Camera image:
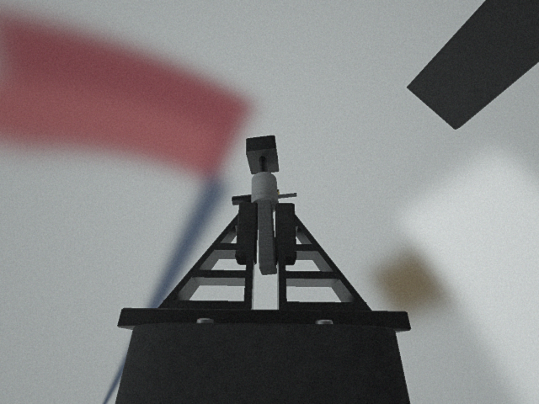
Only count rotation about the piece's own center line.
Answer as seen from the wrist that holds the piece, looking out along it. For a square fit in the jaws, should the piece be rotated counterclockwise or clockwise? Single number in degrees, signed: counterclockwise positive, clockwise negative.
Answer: -8

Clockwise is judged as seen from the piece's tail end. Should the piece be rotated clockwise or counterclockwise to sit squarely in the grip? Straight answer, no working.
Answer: Clockwise

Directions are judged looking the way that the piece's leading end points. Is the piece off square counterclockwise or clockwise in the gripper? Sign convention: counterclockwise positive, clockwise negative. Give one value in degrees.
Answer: 8

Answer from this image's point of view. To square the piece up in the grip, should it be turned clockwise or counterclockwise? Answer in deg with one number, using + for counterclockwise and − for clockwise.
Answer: -8
